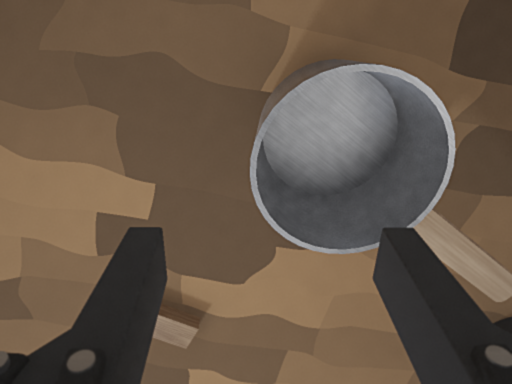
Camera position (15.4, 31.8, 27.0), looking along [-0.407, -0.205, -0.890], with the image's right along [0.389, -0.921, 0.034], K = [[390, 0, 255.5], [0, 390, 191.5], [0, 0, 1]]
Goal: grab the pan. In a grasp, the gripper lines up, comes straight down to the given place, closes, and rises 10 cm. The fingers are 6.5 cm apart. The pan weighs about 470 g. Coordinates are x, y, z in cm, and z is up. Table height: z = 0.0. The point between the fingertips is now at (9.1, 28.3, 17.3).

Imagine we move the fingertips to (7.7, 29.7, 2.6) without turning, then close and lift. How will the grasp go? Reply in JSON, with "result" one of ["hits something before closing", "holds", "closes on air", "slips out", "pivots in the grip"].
{"result": "holds"}

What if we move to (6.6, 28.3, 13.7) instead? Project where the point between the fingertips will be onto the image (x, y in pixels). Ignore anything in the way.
(241, 249)

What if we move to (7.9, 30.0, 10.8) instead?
(215, 179)

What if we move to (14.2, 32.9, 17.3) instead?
(175, 27)

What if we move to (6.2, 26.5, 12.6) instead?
(273, 254)
